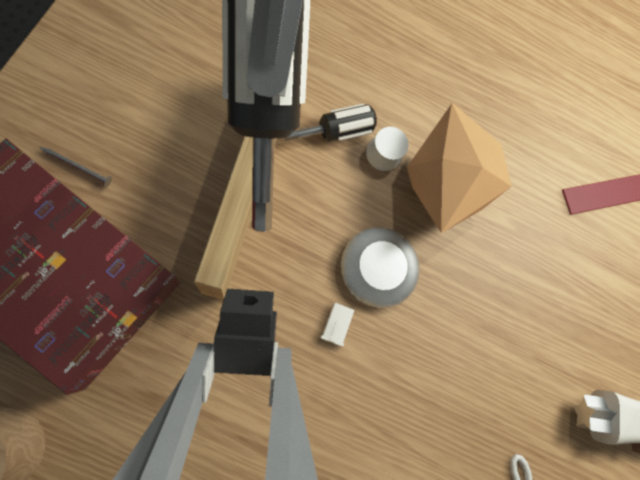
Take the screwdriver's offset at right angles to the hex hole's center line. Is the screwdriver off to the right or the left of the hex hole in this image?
The right
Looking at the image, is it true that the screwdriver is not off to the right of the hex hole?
No
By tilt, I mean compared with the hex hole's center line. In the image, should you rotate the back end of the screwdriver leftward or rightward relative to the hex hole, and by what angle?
Rightward, 1.7°
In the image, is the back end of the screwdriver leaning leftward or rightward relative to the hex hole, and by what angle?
Leftward, 1.7°
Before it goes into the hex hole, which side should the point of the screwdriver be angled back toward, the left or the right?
It should be angled back toward the left.
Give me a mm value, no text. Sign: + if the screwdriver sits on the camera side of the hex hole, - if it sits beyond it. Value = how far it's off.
-3.2
